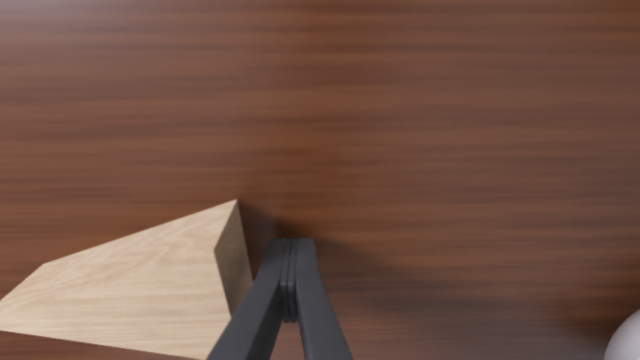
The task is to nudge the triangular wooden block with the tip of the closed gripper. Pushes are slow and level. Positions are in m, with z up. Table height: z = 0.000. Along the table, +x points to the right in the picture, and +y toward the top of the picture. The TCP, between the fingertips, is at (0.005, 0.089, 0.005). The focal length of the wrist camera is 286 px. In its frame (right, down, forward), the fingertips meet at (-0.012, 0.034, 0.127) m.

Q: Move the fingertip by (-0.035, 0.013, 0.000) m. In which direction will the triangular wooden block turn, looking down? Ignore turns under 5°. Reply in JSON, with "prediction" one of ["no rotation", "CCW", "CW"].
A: {"prediction": "CCW"}

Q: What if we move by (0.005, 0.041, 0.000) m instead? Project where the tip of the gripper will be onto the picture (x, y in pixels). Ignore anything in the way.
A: (301, 173)

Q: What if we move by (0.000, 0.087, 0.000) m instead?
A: (281, 39)

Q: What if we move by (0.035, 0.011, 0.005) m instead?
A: (376, 245)

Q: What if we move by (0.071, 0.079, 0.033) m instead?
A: (589, 85)
